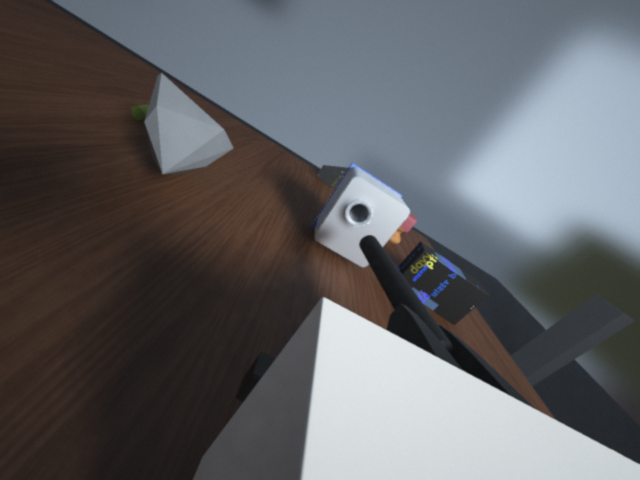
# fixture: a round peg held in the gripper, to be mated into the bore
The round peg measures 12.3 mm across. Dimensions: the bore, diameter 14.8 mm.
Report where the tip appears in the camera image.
(368, 243)
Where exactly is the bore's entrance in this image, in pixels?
(358, 214)
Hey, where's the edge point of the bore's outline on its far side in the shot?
(360, 223)
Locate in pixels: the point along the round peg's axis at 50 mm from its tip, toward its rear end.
(399, 292)
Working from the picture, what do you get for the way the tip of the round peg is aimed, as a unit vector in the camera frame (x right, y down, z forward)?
[-0.14, -0.45, 0.88]
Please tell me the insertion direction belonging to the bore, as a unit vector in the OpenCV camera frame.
[0.07, -0.41, 0.91]
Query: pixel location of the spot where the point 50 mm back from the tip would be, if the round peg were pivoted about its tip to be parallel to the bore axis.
(377, 289)
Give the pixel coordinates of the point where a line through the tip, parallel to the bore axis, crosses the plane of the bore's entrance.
(364, 225)
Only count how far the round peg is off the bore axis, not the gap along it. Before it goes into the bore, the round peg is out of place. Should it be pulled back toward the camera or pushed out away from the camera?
Pulled back
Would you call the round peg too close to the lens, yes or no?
No
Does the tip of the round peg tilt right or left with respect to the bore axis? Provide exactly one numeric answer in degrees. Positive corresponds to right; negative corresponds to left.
-11
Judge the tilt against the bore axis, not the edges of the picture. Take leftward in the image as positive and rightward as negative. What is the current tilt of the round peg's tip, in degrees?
11°
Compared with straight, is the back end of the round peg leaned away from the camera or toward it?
Away from the camera
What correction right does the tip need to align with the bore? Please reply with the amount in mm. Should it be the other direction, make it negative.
-2.4
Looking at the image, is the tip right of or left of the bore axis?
Right
